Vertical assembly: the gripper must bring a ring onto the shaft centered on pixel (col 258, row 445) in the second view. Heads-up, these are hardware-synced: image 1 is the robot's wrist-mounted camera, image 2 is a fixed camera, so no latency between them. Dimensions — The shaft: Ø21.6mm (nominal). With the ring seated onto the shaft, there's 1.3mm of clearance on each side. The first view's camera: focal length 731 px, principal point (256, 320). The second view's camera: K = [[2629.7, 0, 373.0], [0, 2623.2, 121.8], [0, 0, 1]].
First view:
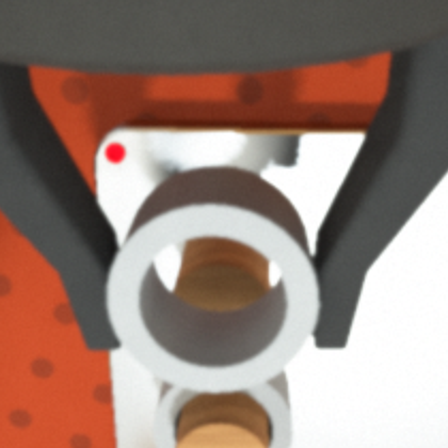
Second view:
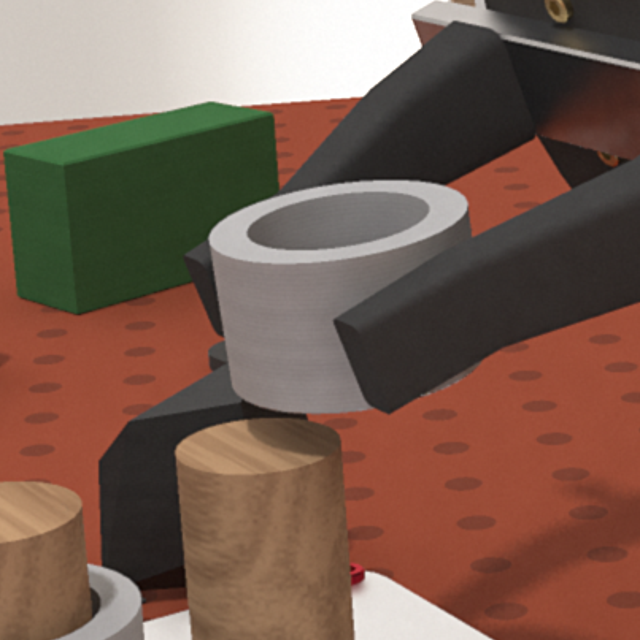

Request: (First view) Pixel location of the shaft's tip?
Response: (220, 314)

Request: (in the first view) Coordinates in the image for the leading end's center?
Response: (218, 253)

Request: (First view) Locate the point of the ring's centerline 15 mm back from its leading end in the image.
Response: (214, 290)

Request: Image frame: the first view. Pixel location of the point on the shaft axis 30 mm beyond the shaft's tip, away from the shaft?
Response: (212, 388)

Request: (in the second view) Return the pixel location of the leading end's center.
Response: (359, 365)

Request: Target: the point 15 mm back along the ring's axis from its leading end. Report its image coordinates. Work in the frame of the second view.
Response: (343, 258)

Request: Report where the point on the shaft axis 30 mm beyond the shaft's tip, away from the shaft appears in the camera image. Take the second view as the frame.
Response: (240, 223)

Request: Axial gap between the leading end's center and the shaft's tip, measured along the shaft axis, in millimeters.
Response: 8 mm

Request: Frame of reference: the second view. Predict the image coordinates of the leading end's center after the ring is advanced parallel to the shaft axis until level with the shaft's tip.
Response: (362, 419)

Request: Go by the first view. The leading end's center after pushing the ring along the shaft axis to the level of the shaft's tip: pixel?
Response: (220, 241)

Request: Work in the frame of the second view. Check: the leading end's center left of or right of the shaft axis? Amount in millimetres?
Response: 14 mm right

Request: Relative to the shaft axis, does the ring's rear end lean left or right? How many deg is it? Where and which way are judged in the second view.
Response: 4.1° left

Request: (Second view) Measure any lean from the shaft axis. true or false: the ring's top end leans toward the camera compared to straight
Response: true

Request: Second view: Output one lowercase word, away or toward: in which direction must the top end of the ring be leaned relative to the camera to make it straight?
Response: away

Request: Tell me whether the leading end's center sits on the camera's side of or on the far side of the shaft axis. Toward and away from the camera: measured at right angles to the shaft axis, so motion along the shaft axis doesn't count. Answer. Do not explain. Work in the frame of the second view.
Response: Far side

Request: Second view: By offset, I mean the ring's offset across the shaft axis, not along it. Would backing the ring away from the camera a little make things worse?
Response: Yes
